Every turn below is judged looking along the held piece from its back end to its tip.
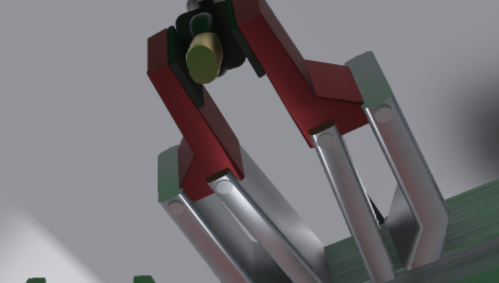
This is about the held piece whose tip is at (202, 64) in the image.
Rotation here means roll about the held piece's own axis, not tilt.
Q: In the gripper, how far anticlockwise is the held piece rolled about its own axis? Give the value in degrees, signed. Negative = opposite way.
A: 12
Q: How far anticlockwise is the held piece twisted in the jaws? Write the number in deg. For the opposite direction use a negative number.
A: 12
